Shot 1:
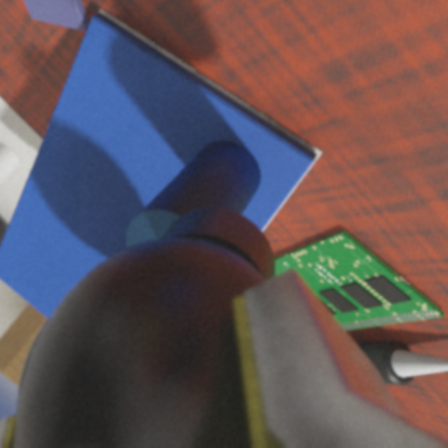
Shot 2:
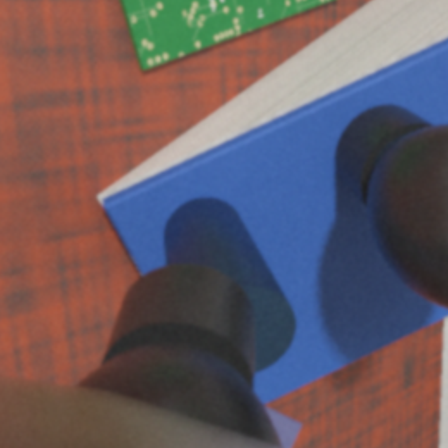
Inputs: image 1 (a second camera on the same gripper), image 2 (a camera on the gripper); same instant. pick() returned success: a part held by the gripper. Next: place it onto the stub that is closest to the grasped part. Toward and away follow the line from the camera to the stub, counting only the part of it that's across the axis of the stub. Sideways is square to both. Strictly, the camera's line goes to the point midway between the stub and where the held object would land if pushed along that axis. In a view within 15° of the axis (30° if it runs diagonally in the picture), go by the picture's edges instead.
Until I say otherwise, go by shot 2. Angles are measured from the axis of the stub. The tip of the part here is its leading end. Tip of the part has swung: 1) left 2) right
2
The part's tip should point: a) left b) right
a
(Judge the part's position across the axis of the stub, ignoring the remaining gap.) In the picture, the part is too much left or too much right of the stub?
Too much left
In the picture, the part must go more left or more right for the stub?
More right
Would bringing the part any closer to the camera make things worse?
Yes
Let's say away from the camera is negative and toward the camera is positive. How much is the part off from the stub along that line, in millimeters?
+9.9 mm
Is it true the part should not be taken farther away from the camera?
No
